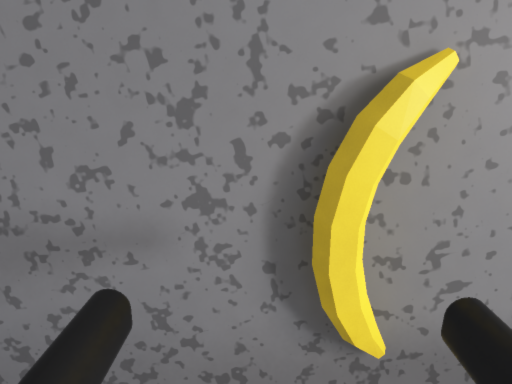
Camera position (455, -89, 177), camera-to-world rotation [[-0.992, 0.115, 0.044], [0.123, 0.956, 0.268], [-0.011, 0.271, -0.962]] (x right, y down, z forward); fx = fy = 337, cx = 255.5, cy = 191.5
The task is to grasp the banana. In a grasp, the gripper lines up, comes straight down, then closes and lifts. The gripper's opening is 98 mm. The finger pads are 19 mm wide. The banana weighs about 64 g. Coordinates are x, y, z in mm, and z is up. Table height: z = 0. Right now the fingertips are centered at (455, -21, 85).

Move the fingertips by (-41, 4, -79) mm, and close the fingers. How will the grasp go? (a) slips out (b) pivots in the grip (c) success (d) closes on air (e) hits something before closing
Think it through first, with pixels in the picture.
Open fingertips: (261, 223) and (443, 227)
Their height above the table: 7 mm
Way in: clear.
The fingers overlap it by 17 mm from their tips.
Width at the pads: 26 mm
Once gripped, the pads press on it head-on.
Weight: about 64 g
Center of mass: (358, 220), 10 mm horizontally from the middle of where it's gripped
The pads can hold that.
Answer: c
